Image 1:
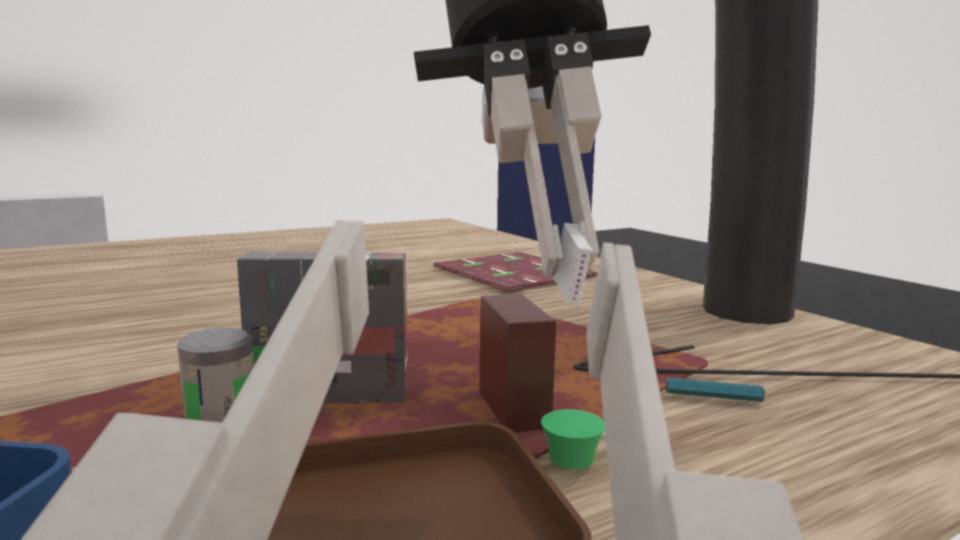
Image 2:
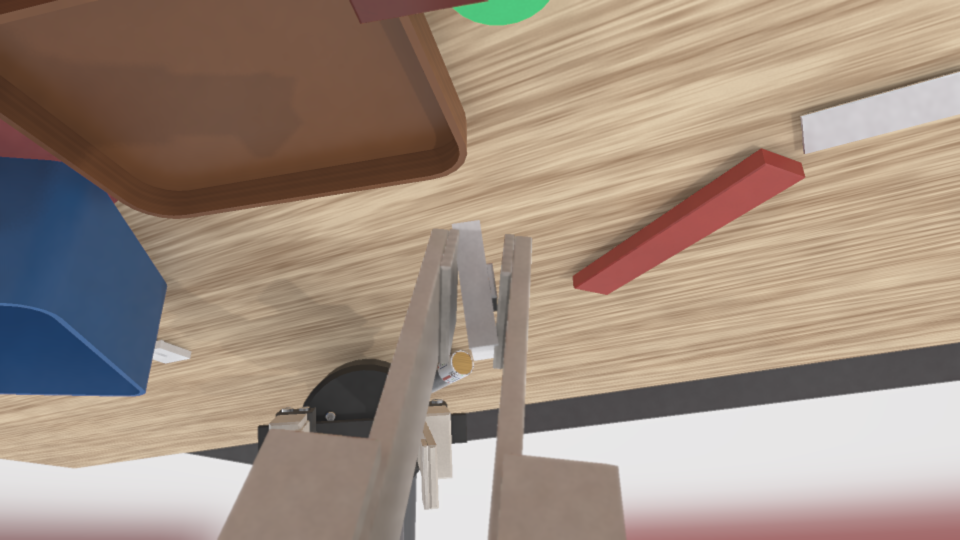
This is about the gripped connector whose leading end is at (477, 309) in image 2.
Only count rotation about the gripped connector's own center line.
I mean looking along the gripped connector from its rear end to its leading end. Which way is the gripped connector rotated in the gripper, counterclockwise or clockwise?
Counterclockwise
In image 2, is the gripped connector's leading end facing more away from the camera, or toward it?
Away
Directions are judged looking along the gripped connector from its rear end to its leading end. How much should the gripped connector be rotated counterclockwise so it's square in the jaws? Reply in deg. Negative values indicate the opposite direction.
-14
